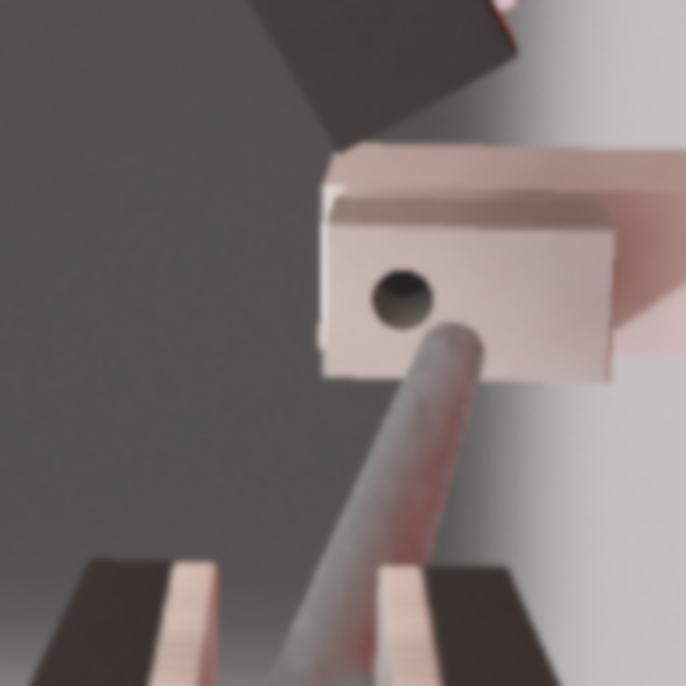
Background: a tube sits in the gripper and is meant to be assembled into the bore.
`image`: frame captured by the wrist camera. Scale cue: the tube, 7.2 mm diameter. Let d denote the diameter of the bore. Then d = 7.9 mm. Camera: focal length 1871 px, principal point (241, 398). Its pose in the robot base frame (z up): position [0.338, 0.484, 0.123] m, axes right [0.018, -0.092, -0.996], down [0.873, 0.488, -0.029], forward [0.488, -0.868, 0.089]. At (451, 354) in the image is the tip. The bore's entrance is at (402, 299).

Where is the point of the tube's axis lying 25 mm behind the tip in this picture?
(430, 414)
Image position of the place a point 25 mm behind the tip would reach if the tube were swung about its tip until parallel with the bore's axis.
(455, 415)
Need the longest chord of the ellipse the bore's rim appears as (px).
63
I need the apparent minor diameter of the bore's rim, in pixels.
61
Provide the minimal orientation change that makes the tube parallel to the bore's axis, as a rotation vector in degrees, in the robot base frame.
[-5, -1, 0]
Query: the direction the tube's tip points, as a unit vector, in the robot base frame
[0.25, -0.96, -0.10]
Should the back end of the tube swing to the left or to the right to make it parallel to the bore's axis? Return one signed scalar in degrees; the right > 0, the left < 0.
5
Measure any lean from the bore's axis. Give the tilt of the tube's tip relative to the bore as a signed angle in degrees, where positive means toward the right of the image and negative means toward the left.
+5°
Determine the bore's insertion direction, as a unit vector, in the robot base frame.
[0.25, -0.97, 0.00]
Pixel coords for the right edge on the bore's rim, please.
(434, 300)
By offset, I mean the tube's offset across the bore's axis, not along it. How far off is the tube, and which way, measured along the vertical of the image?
1 mm toward the top
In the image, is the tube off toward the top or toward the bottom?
Top
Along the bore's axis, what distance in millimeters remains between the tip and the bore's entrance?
Can't tell exactly from nearly end-on: roughly 19 to 43 mm. A side view would settle it.
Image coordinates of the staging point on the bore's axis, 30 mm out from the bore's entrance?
(399, 354)
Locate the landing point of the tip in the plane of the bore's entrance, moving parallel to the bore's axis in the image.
(447, 289)
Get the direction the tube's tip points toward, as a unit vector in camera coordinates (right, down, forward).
[0.19, -0.24, 0.95]
